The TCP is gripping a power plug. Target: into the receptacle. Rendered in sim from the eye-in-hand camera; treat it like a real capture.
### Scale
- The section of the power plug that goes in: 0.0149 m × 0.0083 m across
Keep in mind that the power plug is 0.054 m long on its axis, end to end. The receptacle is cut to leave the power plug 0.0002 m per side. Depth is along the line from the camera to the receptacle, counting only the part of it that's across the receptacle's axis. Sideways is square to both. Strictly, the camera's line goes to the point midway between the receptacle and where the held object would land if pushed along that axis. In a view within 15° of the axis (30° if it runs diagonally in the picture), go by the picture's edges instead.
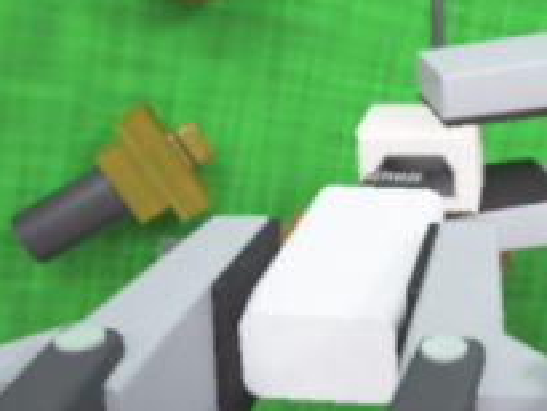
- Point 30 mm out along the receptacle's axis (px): [390, 246]
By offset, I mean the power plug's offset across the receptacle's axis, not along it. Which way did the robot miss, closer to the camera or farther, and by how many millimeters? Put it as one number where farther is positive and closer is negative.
+2 mm
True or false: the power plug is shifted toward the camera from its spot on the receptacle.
False
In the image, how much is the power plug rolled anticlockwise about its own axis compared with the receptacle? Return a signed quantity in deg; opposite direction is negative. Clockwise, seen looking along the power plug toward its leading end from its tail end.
-2
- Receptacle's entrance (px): [415, 177]
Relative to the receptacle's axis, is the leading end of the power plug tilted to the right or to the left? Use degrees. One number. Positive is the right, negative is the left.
2
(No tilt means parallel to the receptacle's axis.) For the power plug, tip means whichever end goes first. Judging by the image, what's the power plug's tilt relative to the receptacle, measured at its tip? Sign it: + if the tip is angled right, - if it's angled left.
2°
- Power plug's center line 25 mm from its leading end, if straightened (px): [373, 252]
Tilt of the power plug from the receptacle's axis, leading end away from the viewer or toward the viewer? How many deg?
1° toward
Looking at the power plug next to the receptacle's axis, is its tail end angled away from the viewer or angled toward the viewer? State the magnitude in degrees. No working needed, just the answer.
1° away
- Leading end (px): [396, 192]
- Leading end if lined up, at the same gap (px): [410, 189]
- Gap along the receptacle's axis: 6 mm
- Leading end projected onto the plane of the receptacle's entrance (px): [401, 180]
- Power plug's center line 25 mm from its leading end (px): [367, 254]
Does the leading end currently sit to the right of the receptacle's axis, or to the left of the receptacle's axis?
Left
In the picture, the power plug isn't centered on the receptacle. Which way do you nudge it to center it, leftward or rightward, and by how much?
Rightward, 2 mm
